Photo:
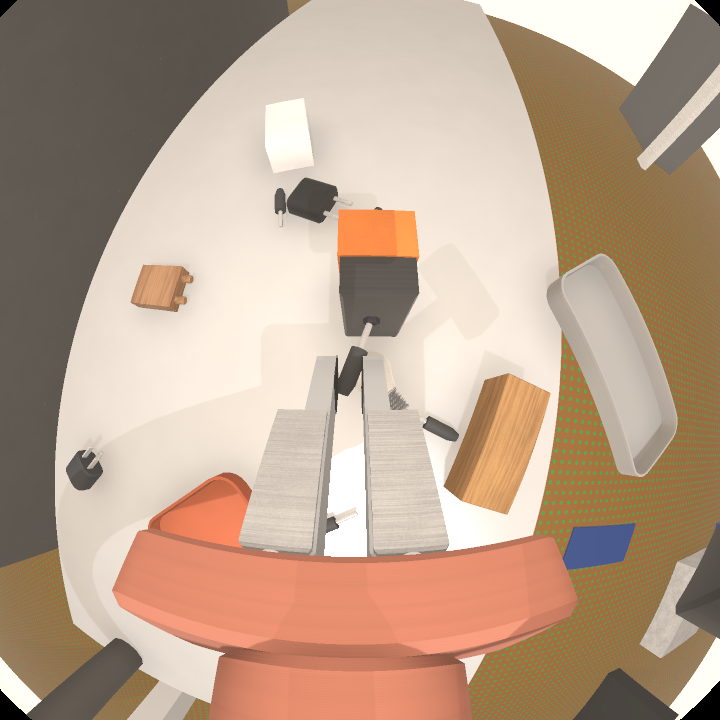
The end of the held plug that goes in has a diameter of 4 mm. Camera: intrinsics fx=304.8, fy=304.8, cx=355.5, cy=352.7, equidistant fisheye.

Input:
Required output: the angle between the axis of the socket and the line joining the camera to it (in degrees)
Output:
74
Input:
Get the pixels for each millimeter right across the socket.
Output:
1.6
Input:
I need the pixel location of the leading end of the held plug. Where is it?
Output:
(369, 323)
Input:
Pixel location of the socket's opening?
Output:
(371, 324)
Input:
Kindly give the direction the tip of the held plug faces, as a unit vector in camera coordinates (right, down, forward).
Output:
[0.35, -0.89, 0.28]
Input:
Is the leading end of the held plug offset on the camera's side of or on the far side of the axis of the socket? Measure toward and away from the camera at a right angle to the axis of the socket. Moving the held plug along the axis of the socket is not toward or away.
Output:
camera's side
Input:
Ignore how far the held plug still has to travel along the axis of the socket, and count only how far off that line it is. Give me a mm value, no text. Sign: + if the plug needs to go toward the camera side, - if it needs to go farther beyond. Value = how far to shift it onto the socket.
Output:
-4.7
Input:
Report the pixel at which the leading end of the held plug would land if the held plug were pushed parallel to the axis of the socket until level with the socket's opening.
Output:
(369, 321)
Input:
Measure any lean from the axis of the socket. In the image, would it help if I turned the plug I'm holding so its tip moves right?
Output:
No
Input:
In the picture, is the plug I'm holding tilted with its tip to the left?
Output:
No
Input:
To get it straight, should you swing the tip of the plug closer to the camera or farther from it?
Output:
closer
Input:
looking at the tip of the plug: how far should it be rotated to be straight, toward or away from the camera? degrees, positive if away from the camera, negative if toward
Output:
-7°
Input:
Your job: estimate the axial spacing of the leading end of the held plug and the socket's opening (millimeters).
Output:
1.2
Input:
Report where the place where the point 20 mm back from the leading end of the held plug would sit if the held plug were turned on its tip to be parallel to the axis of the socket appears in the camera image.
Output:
(370, 356)
